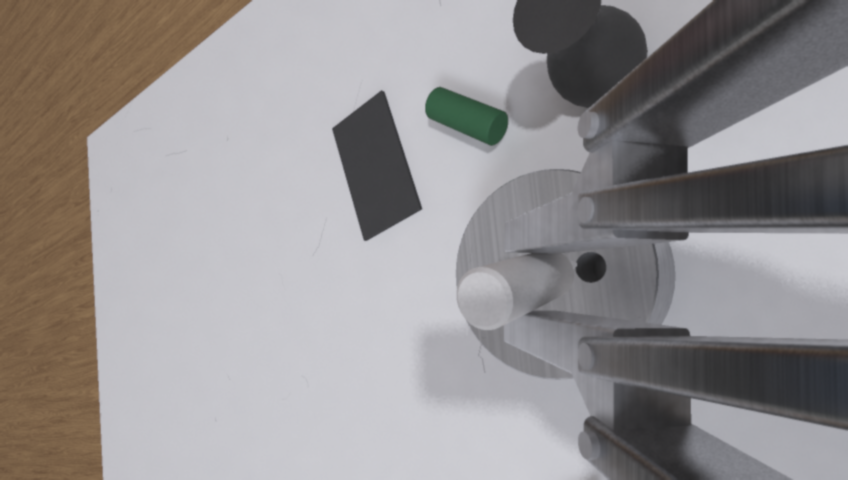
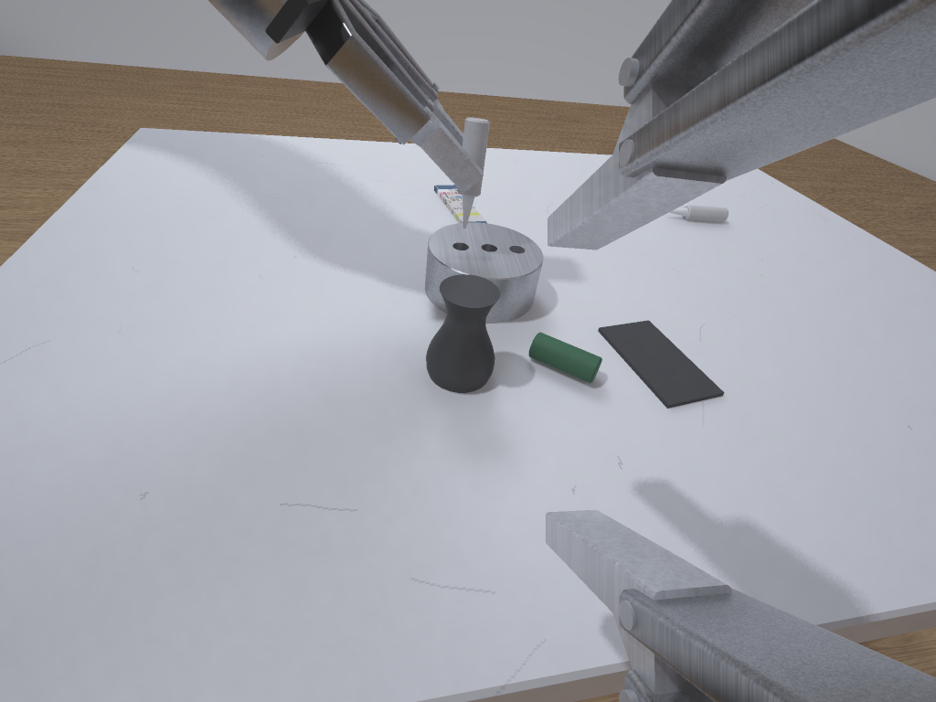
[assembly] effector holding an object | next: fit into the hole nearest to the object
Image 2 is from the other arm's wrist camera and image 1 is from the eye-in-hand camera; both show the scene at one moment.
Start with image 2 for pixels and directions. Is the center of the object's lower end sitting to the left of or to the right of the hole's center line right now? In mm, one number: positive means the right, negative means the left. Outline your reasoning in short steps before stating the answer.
Leading end at (464, 228), hole at (460, 246)
Gap along the axis ≈ 12.9 mm
Pushed straight in, it lands at (462, 247)
Its miss has a component of 1.8 px to the right
Scale that way ≈ 1.58 px/mm
Offset = 1.8 / 1.58 = 1.1 mm
Final answer: 1.1
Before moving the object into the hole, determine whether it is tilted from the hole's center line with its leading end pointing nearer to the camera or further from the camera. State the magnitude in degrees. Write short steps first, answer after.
Leading end at (464, 228)
50 mm back along its center line: (475, 141)
If it were straight, that would be at (474, 144)
The difference has a component of 4.3 px further from the camera
At about 0.54 px/mm, that's 4.3 / 0.54 = 8.0 mm
Its tail end leans asin(8.0 / 50) = 9° that way, so its leading end points nearer to the camera
Final answer: nearer, 9°
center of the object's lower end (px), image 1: (574, 264)
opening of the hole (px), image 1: (590, 267)
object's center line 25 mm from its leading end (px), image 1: (544, 275)
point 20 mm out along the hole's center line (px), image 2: (464, 216)
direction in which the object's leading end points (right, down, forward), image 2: [-0.12, 0.86, 0.50]
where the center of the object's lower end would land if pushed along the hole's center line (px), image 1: (587, 265)
